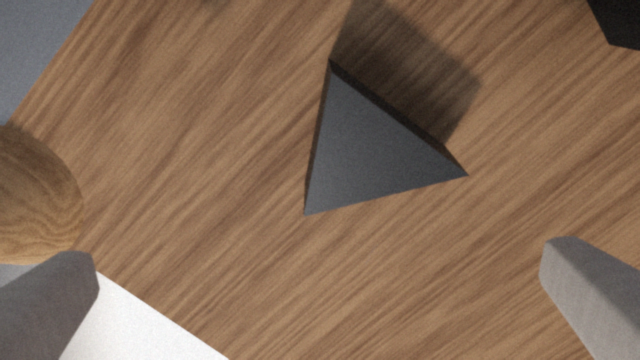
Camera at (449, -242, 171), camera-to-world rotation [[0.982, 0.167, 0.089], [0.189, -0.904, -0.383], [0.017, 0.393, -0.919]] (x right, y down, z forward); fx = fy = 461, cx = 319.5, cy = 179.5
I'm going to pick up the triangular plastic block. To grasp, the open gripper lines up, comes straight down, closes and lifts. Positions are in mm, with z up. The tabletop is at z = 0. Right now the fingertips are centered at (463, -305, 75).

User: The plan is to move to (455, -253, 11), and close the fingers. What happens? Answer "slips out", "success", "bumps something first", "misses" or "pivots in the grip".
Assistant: misses
